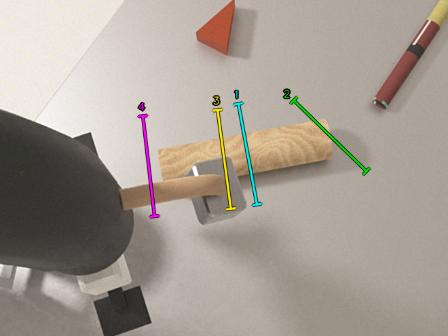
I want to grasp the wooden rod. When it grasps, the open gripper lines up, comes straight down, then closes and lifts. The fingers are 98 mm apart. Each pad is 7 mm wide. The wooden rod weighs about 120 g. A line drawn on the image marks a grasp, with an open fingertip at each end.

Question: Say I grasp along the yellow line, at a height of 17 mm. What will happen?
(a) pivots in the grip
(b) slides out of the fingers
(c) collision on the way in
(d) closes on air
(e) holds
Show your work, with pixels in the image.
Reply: Open fingertips: (217, 110) and (230, 208)
Way in: clear.
The fingers overlap it by 22 mm from their tips.
Width at the pads: 38 mm
Once gripped, the pads press on it head-on.
Weight: about 120 g
Center of mass: (245, 154), 21 mm horizontally from the middle of where it's gripped
The pads can hold that.
Answer: e
